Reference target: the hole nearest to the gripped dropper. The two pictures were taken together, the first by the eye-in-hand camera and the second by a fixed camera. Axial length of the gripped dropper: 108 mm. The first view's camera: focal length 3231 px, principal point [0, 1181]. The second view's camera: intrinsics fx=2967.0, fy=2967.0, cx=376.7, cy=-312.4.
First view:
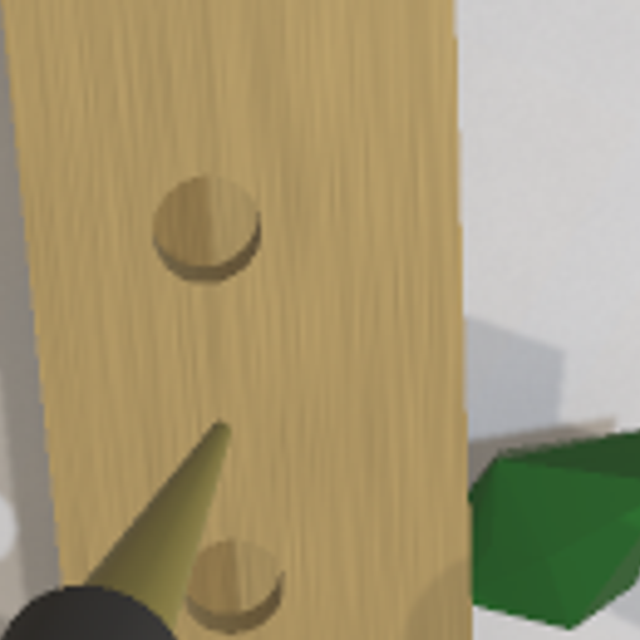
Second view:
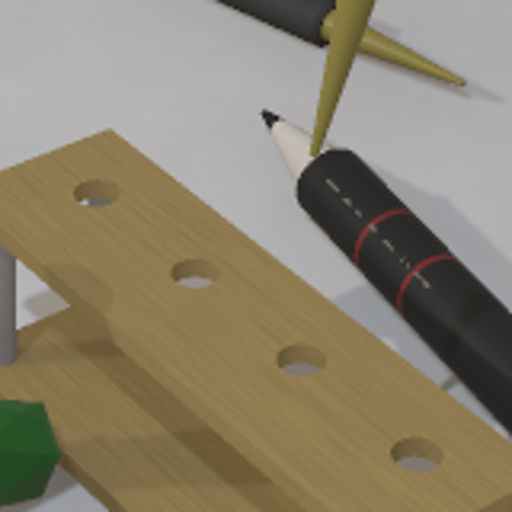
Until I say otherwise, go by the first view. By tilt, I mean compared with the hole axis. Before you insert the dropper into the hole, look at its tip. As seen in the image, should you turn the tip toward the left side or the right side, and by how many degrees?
The left side, 14 degrees

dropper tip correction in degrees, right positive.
-14

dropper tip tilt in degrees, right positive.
14

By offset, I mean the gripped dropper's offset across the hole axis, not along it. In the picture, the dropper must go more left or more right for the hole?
More right

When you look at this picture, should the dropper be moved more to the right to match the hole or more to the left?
right
